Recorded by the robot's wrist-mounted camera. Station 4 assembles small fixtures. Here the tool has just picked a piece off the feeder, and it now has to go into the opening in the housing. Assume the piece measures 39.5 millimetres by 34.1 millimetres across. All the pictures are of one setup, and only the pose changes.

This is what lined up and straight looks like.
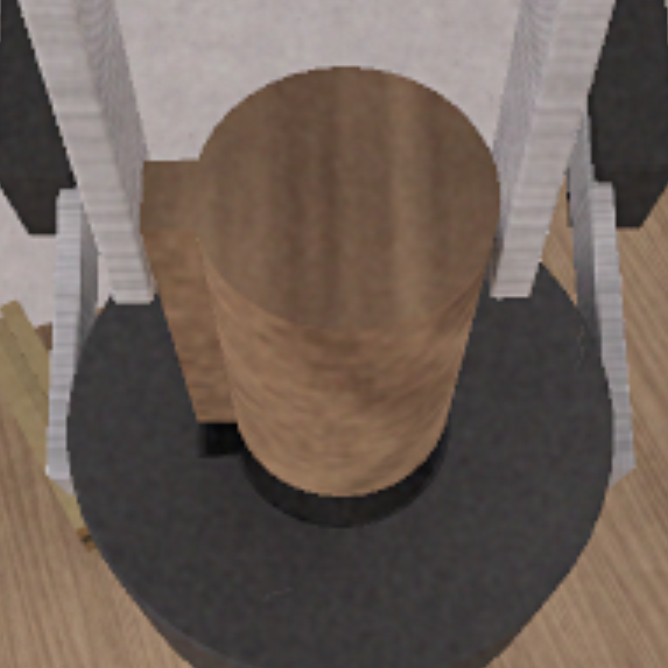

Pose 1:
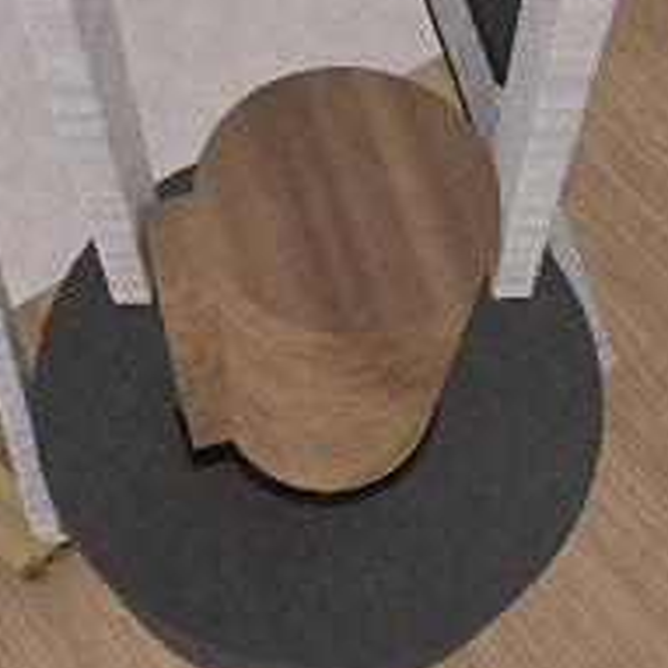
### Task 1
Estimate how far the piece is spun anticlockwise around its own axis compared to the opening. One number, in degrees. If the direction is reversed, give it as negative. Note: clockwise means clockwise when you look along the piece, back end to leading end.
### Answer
-1
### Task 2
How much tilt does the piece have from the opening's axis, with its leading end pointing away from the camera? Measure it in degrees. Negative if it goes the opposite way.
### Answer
-1
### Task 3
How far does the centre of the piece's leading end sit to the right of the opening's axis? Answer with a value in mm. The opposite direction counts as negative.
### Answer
0
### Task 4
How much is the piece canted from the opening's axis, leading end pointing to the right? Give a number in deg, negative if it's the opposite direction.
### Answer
-1
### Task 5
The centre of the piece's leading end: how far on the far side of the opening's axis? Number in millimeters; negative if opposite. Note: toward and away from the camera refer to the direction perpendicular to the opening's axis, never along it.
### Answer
0
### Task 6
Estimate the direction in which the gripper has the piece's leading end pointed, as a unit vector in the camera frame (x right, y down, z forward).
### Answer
[-0.05, 0.31, 0.95]
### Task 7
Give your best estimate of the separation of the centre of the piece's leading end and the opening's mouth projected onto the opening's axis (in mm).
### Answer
3 mm

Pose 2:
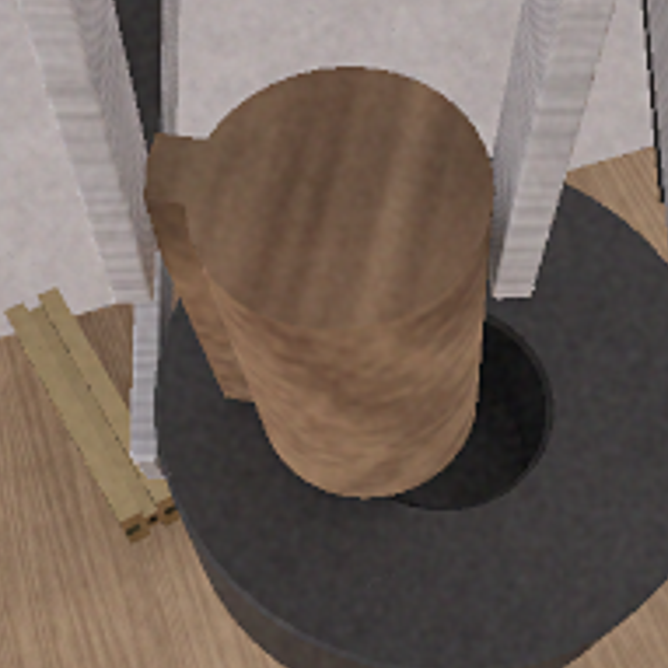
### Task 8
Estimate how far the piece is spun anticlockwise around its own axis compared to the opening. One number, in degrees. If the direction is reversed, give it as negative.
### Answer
-14
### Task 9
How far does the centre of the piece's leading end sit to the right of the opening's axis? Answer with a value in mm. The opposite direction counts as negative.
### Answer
-11
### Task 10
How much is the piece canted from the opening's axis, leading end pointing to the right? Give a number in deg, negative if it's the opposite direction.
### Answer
5
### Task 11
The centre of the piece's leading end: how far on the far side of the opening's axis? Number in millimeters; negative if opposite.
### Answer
-3
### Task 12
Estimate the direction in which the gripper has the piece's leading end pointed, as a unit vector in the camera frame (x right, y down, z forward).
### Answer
[0.09, 0.34, 0.94]
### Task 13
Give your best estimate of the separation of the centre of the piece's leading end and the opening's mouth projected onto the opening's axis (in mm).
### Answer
4 mm

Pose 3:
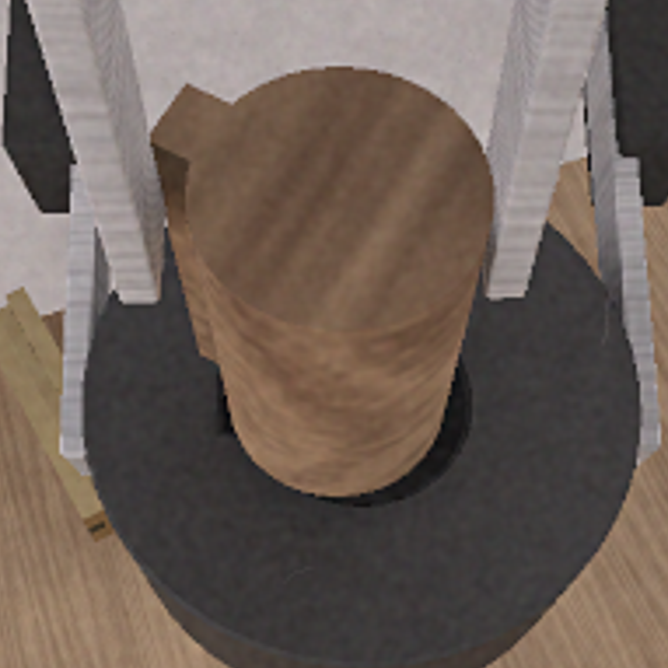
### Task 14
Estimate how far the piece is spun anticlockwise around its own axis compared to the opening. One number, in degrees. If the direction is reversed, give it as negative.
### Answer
-29
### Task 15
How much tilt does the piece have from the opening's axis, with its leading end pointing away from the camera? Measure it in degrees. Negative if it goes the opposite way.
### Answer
0
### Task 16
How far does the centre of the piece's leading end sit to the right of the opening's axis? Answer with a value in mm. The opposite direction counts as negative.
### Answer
-4
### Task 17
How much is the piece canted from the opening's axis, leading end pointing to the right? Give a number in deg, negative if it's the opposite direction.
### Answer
0
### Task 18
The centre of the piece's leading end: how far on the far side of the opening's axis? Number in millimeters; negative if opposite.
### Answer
-2
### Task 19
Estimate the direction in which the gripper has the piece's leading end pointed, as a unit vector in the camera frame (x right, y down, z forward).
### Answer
[0.00, 0.33, 0.94]
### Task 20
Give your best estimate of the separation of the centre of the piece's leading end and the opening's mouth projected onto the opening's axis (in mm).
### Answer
7 mm

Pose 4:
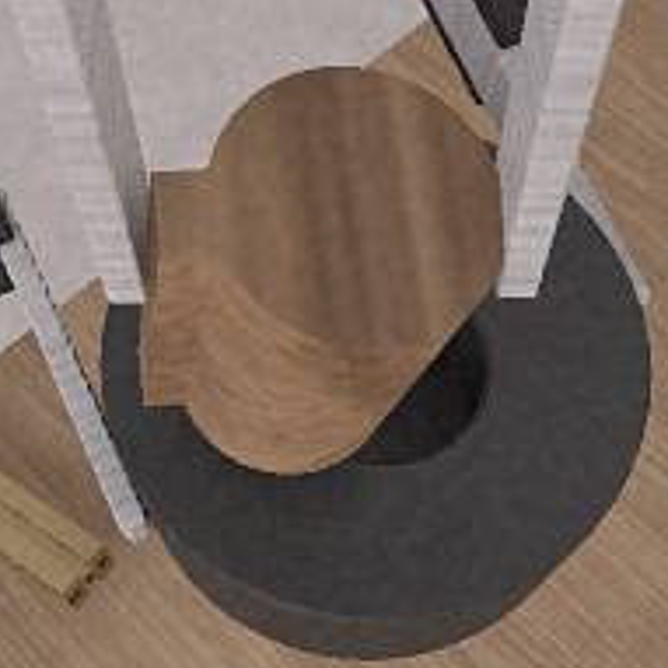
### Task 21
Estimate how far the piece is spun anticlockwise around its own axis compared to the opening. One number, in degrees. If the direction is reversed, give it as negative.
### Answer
-17
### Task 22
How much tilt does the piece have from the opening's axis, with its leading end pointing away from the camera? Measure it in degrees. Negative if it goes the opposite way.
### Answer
3
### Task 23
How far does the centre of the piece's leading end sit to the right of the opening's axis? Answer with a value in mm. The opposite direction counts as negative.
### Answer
-16
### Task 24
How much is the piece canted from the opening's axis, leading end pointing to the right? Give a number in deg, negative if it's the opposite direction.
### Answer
-11
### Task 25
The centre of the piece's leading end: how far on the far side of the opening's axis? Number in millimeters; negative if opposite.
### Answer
-6
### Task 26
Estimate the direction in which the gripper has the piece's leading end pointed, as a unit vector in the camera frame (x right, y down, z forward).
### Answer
[-0.20, 0.24, 0.95]
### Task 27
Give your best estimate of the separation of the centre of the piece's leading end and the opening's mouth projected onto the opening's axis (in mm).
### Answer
8 mm

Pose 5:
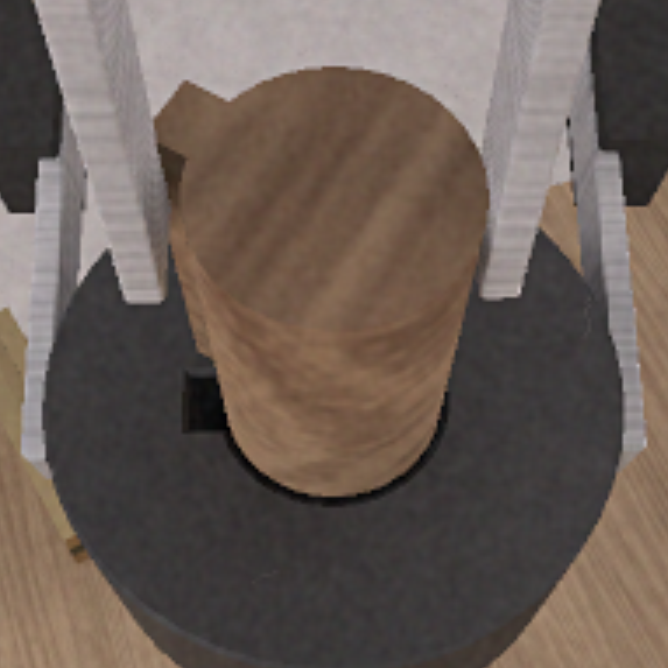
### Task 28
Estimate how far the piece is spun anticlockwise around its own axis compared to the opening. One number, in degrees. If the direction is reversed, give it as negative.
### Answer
-31
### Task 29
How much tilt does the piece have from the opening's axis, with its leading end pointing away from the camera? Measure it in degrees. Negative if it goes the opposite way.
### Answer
2
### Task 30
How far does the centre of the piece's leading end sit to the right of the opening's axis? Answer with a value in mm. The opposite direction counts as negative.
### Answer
0
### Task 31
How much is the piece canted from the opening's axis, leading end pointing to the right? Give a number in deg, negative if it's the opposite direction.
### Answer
0
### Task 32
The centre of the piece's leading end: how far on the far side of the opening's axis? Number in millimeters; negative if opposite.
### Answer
0
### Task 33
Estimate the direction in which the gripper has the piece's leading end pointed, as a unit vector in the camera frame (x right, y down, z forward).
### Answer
[0.00, 0.33, 0.94]
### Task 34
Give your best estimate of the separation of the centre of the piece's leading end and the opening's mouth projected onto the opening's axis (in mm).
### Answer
1 mm

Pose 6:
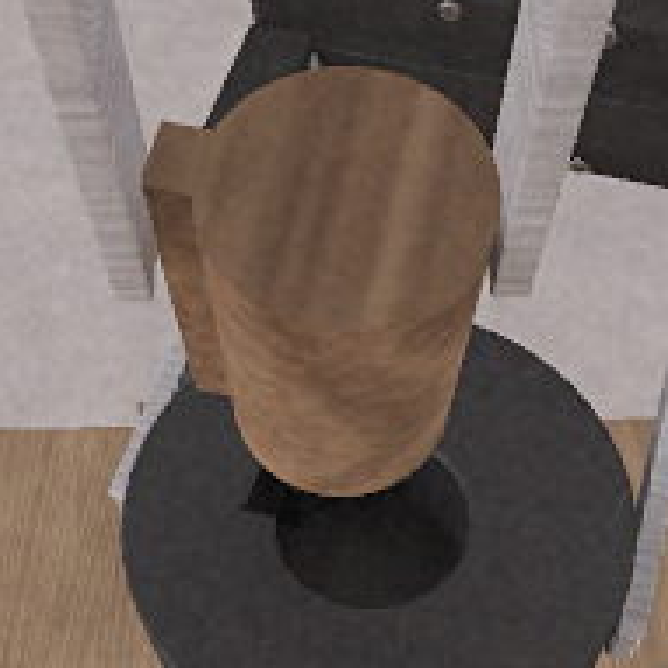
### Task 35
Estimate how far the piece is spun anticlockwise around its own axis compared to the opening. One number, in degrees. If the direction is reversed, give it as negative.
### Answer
4
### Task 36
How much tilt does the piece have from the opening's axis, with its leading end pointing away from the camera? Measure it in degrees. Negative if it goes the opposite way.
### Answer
11
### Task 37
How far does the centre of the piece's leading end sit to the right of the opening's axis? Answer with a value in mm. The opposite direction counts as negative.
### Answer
-5
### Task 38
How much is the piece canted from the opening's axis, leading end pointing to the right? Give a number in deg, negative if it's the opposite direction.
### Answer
-2
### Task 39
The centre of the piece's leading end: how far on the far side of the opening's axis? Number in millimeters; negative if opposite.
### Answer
5
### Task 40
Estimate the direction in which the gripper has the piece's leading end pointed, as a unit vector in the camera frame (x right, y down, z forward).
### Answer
[0.00, 0.33, 0.94]
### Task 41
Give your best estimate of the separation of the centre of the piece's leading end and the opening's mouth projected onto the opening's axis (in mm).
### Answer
30 mm

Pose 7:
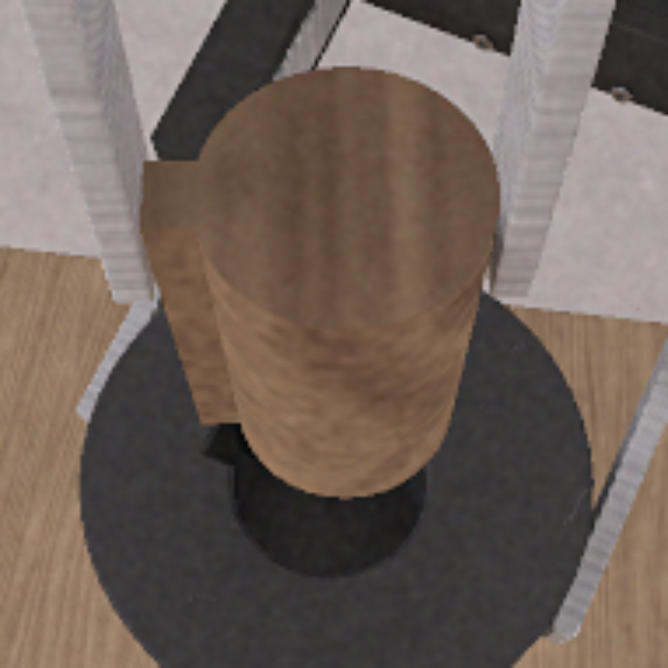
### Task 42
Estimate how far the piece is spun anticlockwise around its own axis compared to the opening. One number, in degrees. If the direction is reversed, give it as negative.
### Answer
26
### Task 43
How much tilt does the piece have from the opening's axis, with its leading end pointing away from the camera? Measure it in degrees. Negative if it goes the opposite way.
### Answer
0
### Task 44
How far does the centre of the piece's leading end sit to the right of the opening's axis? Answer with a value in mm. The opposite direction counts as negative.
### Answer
2
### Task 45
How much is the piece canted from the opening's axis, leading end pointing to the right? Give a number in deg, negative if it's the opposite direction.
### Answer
1
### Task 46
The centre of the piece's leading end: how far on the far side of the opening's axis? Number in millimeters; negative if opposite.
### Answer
5
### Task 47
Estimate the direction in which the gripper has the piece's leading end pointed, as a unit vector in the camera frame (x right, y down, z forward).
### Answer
[0.01, 0.34, 0.94]
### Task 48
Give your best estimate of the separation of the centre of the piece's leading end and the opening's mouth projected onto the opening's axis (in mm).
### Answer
26 mm
